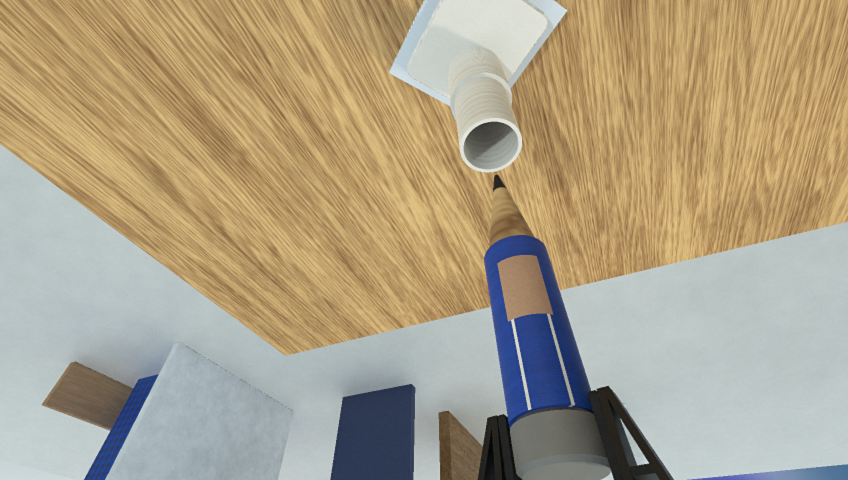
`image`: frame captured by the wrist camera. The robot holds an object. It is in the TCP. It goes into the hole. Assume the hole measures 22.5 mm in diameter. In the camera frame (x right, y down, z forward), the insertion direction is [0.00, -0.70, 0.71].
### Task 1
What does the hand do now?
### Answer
It's lined up and straight, so slide it straight in.
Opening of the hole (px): x=490, y=146
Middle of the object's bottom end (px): x=496, y=176
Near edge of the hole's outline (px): x=485, y=122
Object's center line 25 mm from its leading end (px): x=507, y=221
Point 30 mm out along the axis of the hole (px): x=500, y=191
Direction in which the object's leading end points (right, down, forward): [0.00, -0.70, 0.71]
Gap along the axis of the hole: 22 mm
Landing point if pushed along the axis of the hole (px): x=489, y=145
